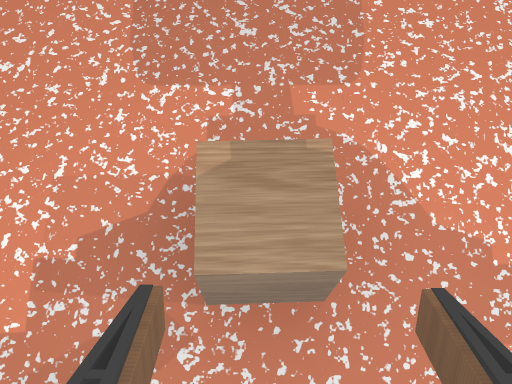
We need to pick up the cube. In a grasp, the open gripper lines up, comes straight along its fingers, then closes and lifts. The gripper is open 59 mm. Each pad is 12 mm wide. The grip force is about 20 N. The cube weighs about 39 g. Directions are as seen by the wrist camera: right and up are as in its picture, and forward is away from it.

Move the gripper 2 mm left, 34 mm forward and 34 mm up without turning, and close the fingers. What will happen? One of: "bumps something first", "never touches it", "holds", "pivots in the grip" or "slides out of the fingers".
holds
